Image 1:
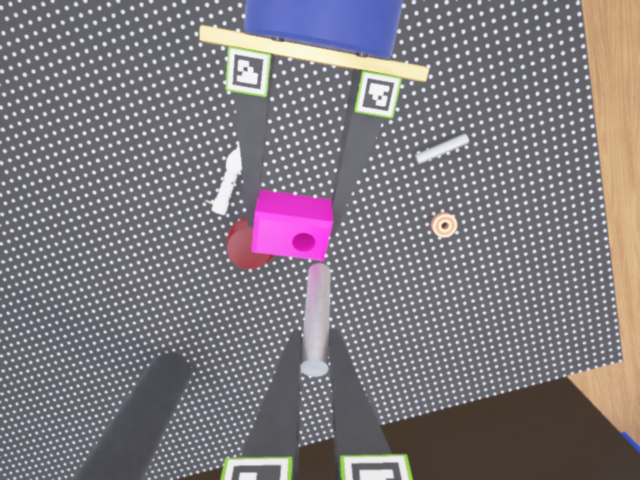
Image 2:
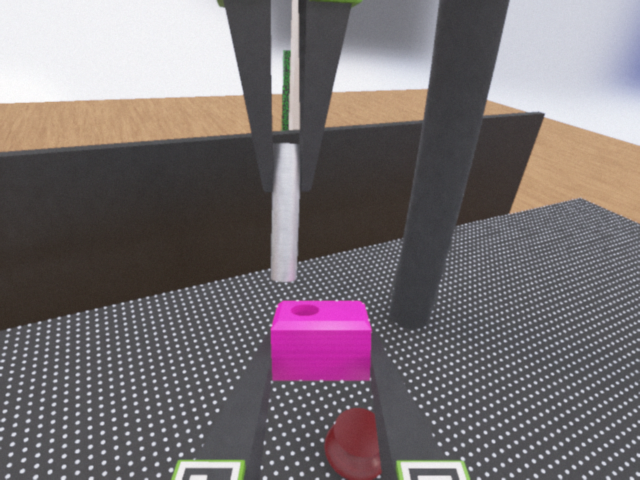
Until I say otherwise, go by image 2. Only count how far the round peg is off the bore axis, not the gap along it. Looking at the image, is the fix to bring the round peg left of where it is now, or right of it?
The fix is to bring it right.

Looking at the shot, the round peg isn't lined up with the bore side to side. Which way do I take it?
Right

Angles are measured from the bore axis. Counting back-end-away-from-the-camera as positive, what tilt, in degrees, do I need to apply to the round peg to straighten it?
-2 degrees

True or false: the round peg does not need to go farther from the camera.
True

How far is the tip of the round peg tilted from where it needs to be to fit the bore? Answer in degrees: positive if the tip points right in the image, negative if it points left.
-3°

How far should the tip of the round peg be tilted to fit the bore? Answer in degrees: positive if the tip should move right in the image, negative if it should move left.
+3°
